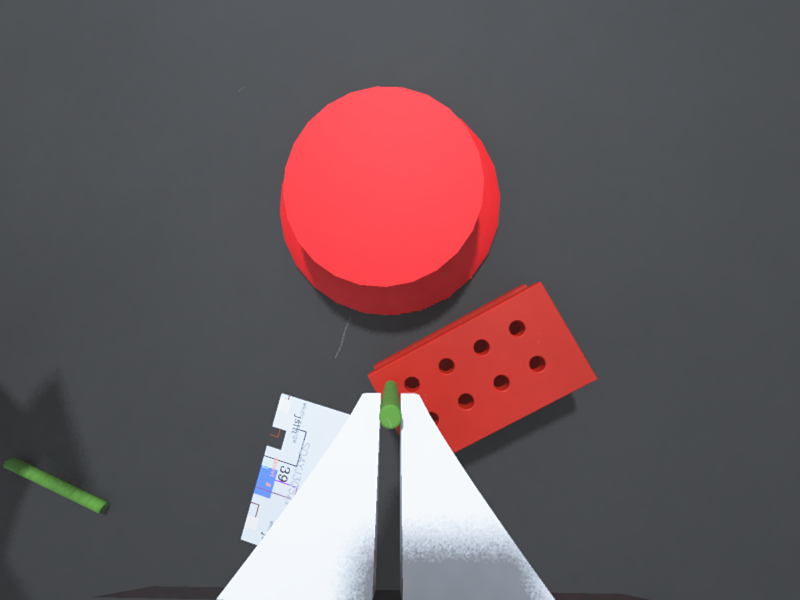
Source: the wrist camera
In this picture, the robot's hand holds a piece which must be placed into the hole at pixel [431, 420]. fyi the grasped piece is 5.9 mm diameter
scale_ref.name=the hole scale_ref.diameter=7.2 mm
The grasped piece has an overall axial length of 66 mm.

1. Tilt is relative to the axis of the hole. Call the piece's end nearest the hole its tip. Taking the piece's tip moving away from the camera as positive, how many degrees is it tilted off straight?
9°

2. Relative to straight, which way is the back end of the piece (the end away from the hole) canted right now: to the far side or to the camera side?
Camera side

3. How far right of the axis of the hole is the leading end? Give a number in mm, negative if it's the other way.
-19.4

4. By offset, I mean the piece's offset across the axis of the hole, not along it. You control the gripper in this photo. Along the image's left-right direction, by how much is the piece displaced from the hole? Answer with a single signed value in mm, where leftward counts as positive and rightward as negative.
+19.4 mm

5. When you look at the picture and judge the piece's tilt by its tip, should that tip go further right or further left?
The tip should go further right.

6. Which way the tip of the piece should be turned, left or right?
It should be turned to the right.

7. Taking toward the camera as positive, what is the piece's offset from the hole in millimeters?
14.7 mm

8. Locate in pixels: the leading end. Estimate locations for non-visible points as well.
(390, 386)

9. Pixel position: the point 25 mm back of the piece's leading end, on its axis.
(390, 394)

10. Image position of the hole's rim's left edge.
(423, 419)

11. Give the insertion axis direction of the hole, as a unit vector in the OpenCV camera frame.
[0.08, 0.02, 1.00]

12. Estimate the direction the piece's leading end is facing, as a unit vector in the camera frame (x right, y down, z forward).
[0.00, 0.17, 0.98]

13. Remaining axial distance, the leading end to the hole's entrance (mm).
3.7 mm

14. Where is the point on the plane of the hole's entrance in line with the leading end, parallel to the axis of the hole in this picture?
(391, 384)

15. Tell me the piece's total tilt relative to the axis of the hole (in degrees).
10
